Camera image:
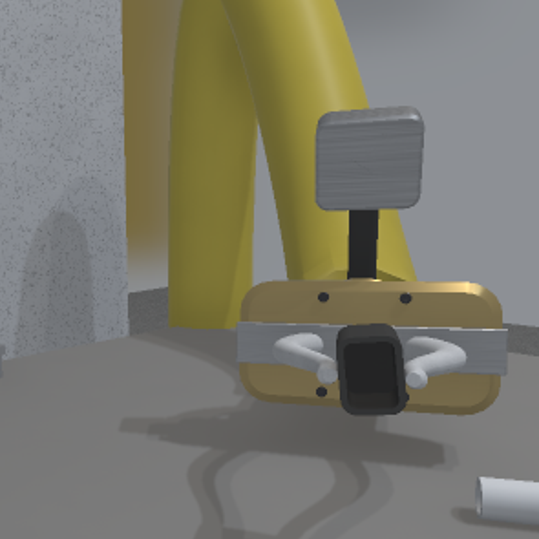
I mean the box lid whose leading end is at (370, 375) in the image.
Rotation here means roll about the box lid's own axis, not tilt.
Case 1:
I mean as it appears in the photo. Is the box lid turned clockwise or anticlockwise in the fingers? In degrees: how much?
Anticlockwise, 6°

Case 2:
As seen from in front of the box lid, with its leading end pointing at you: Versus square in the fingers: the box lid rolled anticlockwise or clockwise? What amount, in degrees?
Anticlockwise, 6°

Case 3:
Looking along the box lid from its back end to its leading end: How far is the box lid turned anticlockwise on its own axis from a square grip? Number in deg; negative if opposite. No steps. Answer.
-6

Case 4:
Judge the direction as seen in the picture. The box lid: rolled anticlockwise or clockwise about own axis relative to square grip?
Anticlockwise
